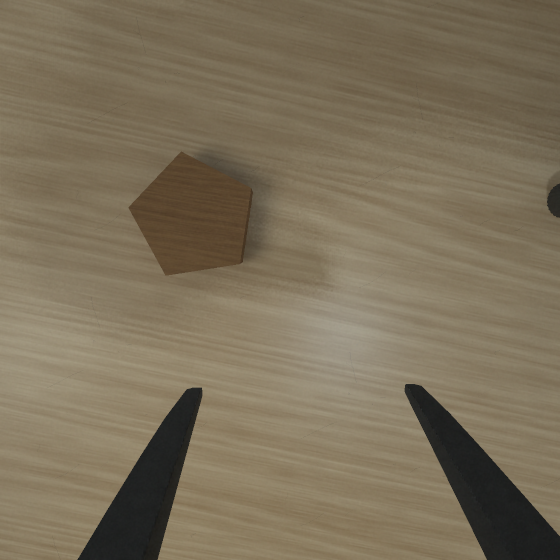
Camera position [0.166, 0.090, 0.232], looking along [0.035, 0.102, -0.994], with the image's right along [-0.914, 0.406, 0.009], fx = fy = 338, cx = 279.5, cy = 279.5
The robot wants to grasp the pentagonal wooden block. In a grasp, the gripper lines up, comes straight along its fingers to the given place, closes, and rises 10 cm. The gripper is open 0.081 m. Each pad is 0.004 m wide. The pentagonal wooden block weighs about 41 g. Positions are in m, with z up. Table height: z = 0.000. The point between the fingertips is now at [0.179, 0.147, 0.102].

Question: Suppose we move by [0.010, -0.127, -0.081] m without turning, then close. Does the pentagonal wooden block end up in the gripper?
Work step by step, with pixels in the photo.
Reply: Open fingertips: [125, 153] and [260, 152]
Their height above the table: 0.021 m
Way in: clear.
Between the pads: nothing. They close 0.004 m short of it.
Answer: No.
